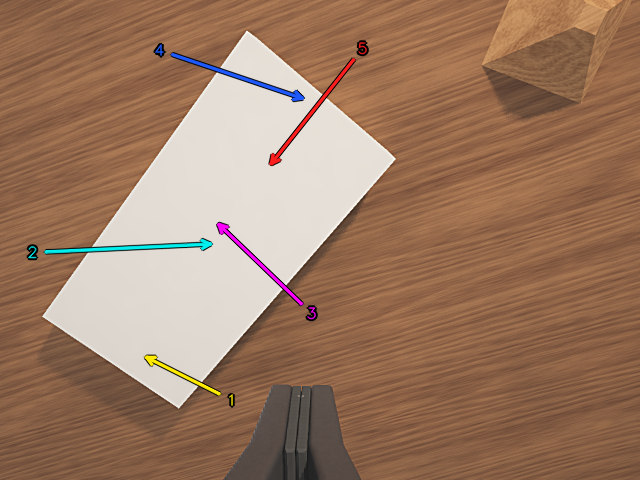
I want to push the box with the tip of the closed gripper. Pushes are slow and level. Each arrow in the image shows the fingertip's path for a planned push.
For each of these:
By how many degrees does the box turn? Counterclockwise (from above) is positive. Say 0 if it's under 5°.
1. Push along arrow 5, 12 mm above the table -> 0
